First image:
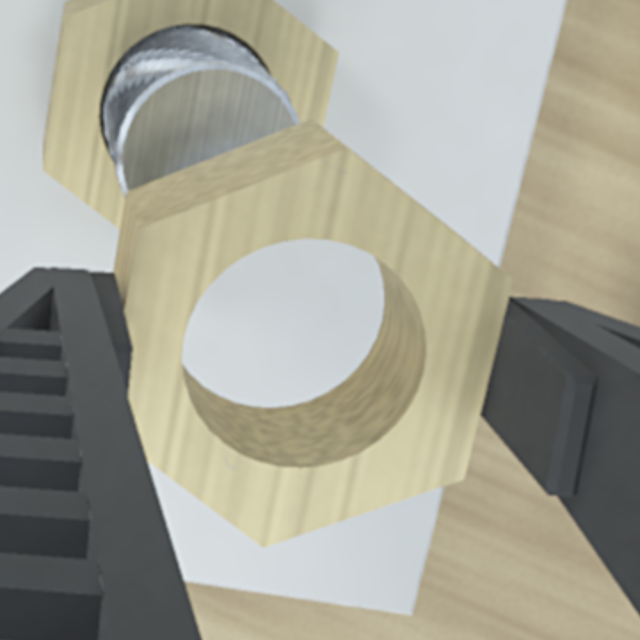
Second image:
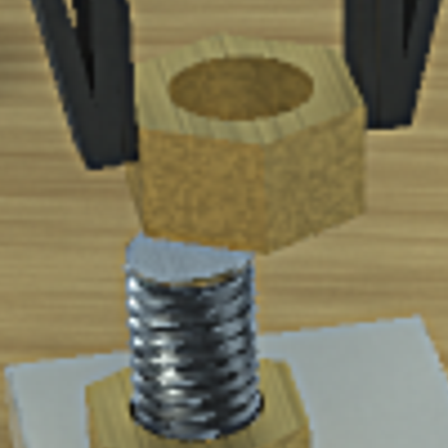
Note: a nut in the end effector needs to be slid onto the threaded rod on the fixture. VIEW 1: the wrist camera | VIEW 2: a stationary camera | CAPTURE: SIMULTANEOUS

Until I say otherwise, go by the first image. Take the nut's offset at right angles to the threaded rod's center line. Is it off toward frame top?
No
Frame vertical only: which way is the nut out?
Toward the bottom
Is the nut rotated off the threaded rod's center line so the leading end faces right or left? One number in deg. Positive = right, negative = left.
-1
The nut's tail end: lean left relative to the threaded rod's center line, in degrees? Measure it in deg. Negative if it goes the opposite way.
-1
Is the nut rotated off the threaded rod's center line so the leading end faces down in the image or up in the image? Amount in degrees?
1° down
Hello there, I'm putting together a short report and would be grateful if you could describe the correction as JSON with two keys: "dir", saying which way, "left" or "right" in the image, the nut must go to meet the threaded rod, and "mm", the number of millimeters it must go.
{"dir": "left", "mm": 4.5}
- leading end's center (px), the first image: (273, 305)
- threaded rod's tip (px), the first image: (210, 156)
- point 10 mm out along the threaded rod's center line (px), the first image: (223, 182)
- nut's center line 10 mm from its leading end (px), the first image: (294, 341)
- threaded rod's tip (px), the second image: (188, 248)
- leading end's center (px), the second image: (244, 197)
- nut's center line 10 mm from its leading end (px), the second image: (241, 117)
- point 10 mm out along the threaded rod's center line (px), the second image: (184, 172)
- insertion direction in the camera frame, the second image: [0.02, 0.74, 0.67]
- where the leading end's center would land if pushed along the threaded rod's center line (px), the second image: (247, 280)
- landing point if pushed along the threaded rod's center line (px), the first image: (256, 269)
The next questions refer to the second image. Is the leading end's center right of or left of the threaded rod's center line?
right
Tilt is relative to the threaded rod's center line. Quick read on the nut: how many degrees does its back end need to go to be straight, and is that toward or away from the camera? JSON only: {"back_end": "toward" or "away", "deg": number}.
{"back_end": "toward", "deg": 2}
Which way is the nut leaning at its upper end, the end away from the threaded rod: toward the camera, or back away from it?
Back away from it
